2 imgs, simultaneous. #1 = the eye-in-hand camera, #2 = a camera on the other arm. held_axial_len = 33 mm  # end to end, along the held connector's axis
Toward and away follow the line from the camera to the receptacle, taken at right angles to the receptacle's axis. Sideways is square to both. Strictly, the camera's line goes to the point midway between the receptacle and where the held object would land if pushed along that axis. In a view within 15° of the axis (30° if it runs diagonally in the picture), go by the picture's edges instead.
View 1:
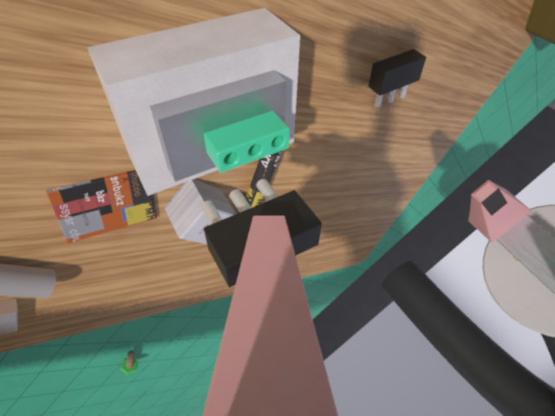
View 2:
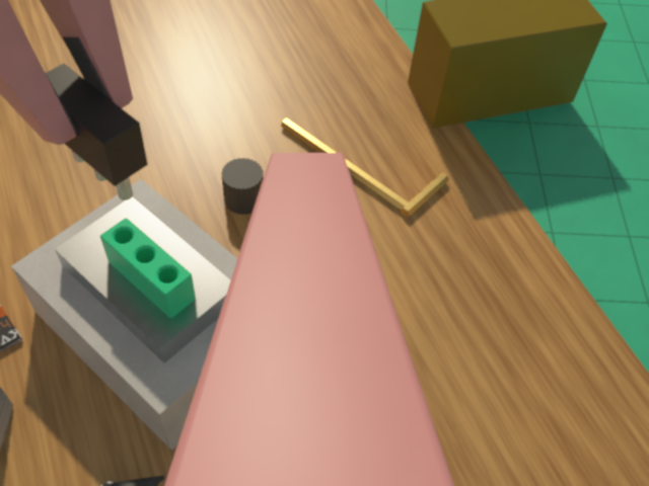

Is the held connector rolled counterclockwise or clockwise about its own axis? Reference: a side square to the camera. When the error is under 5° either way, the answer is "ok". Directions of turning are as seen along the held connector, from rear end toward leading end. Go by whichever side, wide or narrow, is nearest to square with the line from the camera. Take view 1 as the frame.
Clockwise

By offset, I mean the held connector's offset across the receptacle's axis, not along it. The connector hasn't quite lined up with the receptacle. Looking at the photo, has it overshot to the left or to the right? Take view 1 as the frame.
It has overshot to the left.

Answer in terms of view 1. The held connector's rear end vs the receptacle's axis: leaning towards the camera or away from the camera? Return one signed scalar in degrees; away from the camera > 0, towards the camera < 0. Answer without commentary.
-1

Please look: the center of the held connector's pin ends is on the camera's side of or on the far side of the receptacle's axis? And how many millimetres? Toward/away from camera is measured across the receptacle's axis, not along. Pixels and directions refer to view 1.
Camera's side, 10.9 mm
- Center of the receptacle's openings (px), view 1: [255, 150]
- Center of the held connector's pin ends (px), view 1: [234, 193]
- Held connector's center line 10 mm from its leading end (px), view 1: [246, 210]
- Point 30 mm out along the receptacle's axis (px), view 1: [289, 193]
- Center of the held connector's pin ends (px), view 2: [103, 176]
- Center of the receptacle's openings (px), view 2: [145, 254]
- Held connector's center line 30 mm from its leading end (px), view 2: [84, 109]
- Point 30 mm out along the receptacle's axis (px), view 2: [130, 199]
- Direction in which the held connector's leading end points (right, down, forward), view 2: [-0.06, 0.60, 0.80]
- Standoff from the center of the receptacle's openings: 22.1 mm
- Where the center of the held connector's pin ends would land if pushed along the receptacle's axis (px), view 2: [115, 216]
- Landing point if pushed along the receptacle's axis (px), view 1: [212, 160]
